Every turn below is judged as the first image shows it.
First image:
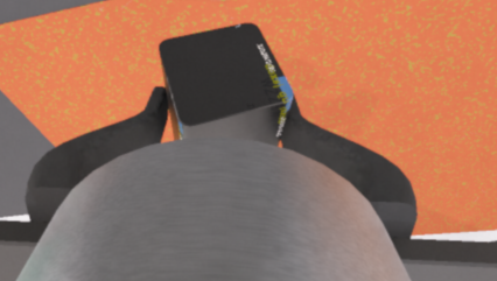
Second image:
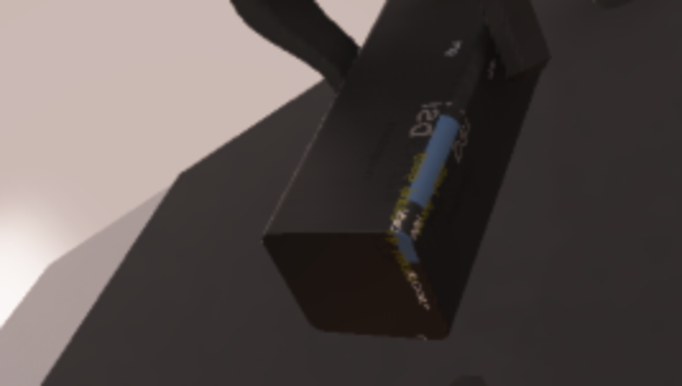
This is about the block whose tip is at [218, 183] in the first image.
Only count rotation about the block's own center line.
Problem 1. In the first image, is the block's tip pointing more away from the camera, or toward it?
Away

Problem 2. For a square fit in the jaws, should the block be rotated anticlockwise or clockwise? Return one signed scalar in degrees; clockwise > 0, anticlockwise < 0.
19

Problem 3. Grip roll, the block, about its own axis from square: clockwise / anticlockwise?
Anticlockwise
